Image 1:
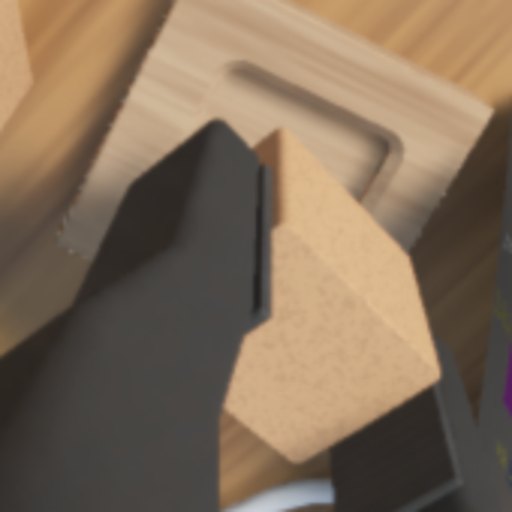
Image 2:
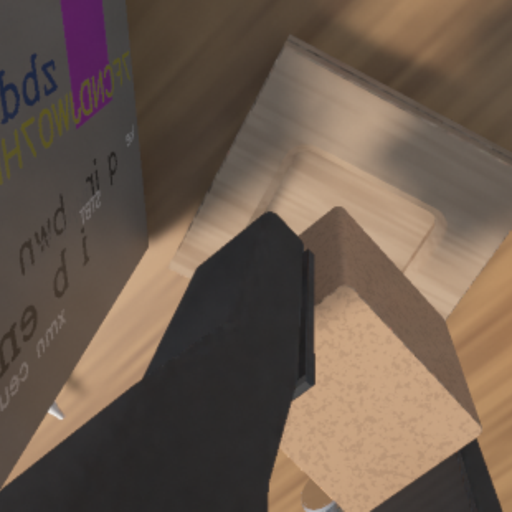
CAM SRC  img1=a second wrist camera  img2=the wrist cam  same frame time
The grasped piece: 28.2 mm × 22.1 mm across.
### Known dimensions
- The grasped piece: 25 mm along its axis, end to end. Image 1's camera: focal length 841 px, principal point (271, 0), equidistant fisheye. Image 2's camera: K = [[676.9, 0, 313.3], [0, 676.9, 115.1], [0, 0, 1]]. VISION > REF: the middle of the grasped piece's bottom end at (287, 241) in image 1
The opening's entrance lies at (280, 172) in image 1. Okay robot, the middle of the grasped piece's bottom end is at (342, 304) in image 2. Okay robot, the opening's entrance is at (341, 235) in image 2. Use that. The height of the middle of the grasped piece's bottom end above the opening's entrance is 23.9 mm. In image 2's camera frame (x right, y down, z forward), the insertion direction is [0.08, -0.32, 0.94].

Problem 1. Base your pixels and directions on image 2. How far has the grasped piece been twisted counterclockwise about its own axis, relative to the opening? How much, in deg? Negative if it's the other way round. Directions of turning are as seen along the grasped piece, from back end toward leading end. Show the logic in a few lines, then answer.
Across its leading end, its midline runs from (292, 343) to (395, 264)
Matched to the opening, that would run from (311, 356) to (375, 249)
So it's rolled about 22° clockwise
Answer: -22
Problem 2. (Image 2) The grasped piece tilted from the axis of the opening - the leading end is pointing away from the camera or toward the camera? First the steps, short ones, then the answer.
If it were straight, the grasped piece would be seen about 35° from end-on
It's seen about 30° from end-on
Its back end leans 35 - 30 = 5° toward the camera, so its leading end points away from the camera
Answer: Away
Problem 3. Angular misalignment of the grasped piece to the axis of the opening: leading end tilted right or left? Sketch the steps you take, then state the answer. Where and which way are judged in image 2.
Leading end at (342, 304)
20 mm back along its center line: (349, 381)
If it were straight, that would be at (337, 390)
The difference has a component of 11.2 px right
At about 7.37 px/mm, that's 11.2 / 7.37 = 1.5 mm
Its back end leans asin(1.5 / 20) = 4° that way, so its leading end points left
Answer: Left
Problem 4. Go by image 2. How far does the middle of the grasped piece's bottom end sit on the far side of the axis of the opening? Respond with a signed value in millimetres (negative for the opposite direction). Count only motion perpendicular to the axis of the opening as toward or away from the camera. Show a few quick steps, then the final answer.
Image 2: leading end at (342, 304), opening at (341, 235)
Image 1: leading end at (287, 241), opening at (280, 172)
Let g be the gap along the axis, d the offset away from image 2's camera, and s the offset to the right in image 2
s ≈ 1.2 mm
In image 2 it looks 11.0 mm out along the axis: 0.49 g + 0.87 d - 0.01 s = 11.0
In image 1 it looks 9.5 mm out along the axis: 0.38 g - 0.89 d - 0.25 s = 9.5
Solving: g = 23.9 mm, d = -0.8 mm
Answer: -0.8
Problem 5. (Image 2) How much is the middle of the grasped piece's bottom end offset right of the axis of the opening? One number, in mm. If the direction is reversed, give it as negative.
1.2
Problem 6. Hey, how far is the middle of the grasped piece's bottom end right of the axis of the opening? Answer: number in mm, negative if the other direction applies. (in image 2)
1.2
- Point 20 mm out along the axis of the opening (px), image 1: (293, 225)
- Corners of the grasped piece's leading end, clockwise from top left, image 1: (158, 218), (282, 122), (412, 260), (291, 343)
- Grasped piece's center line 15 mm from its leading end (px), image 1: (289, 304)
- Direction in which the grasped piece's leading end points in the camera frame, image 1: [0.00, -0.25, 0.97]
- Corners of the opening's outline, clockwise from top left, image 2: (300, 149), (441, 222), (378, 315), (244, 248)
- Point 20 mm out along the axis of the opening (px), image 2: (336, 293)
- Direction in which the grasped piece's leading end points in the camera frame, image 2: [0.00, -0.25, 0.97]
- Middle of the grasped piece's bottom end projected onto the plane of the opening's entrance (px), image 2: (347, 233)
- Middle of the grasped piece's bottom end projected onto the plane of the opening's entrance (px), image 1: (273, 176)
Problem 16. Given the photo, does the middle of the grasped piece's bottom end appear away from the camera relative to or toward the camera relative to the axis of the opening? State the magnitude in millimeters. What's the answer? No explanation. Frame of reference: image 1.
0.4 mm away
